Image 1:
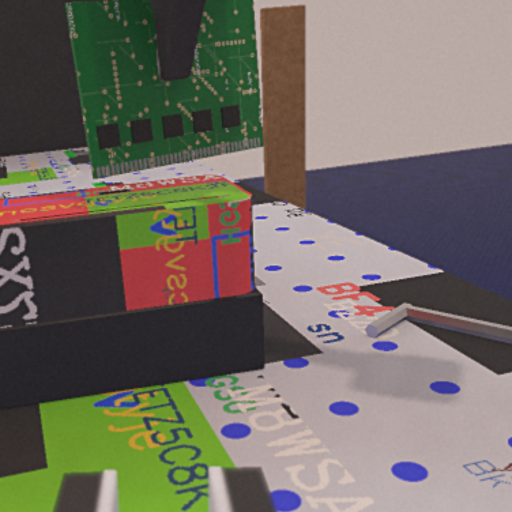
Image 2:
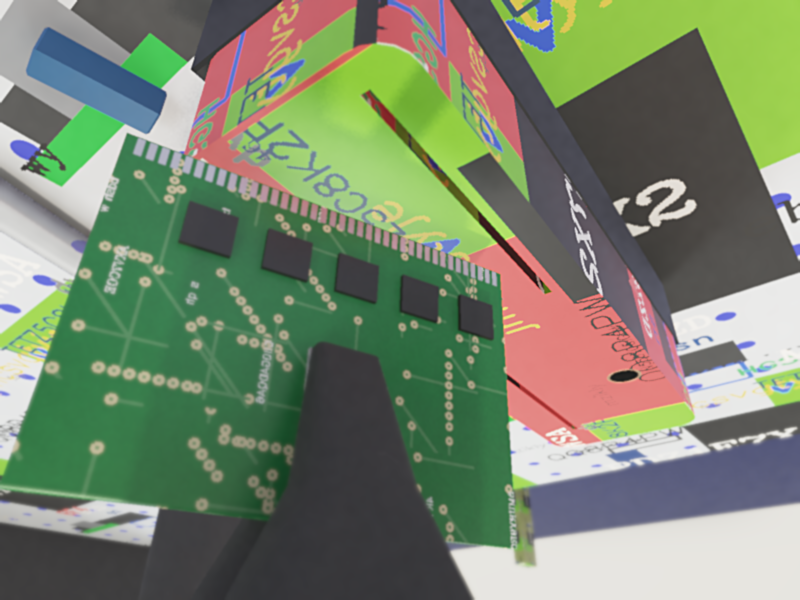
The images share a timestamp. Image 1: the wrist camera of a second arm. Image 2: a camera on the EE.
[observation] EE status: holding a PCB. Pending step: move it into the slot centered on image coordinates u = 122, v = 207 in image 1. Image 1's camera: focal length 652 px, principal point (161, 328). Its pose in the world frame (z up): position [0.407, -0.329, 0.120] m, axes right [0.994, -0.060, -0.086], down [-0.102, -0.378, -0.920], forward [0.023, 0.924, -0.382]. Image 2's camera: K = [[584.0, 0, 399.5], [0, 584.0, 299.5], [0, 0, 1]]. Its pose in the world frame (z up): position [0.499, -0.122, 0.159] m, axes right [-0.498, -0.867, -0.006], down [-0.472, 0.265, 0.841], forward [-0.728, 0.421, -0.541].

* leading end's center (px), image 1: (184, 161)
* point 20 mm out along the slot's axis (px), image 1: (116, 153)
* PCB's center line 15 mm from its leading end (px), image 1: (180, 122)
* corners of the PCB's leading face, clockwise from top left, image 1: (97, 178), (258, 147), (260, 147), (99, 178)
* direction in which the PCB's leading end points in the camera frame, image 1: [0.12, 0.93, 0.33]
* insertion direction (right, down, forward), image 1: [0.09, 0.92, 0.38]
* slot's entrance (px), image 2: (475, 213)
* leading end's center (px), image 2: (340, 214)
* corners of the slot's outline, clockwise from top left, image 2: (363, 99), (373, 93), (550, 290), (542, 292)
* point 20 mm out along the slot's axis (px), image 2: (481, 285)
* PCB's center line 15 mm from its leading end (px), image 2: (333, 278)
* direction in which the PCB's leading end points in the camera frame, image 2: [0.03, -0.87, 0.49]
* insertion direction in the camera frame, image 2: [0.01, -0.84, 0.54]
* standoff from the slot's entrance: 12 mm
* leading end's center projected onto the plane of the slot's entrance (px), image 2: (343, 172)
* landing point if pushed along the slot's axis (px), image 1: (186, 191)

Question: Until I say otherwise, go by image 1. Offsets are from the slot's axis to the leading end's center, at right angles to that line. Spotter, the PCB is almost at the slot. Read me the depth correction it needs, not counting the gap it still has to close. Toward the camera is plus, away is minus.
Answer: +20 mm

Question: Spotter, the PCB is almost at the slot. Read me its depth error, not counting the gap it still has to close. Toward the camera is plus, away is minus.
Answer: -20 mm

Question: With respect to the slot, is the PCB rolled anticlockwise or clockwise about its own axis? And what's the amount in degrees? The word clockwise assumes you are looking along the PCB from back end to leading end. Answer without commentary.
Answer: anticlockwise, 23°

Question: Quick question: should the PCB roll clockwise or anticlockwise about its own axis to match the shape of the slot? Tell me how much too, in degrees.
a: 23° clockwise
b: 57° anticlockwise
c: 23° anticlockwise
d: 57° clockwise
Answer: a

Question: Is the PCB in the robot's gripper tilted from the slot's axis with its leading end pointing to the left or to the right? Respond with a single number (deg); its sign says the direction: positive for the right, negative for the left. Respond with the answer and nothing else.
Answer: 2

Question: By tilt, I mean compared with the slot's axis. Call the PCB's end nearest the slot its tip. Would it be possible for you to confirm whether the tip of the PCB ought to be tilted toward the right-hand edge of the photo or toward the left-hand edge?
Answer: It ought to be tilted toward the left-hand edge.

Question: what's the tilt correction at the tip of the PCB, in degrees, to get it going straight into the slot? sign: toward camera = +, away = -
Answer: -3°

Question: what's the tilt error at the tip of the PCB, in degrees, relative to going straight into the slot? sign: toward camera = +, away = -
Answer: +3°

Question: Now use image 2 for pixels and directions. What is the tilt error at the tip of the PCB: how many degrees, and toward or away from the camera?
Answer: 3° toward the camera

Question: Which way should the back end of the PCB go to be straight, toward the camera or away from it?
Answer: Toward the camera, by 3°.
